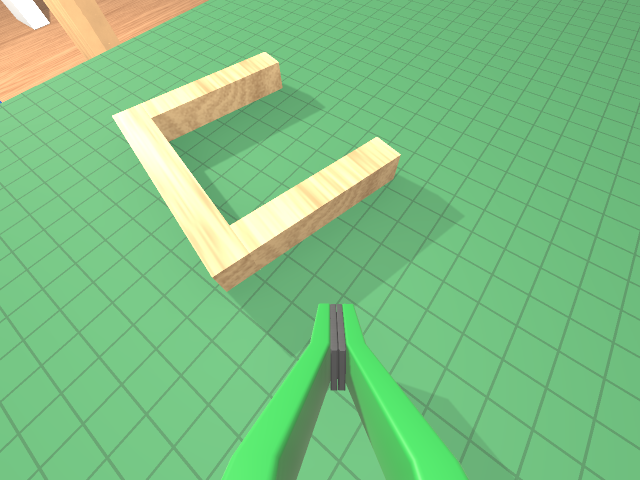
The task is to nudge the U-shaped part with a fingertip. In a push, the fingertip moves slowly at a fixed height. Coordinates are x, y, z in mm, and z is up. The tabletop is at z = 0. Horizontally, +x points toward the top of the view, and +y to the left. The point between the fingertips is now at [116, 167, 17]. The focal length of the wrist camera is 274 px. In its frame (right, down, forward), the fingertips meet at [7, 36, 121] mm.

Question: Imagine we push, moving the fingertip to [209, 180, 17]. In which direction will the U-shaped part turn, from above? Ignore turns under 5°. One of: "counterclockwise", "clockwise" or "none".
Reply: counterclockwise

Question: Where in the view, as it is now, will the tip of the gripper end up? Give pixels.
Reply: [310, 165]

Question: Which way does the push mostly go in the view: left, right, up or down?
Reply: up

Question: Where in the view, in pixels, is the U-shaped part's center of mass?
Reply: [228, 157]
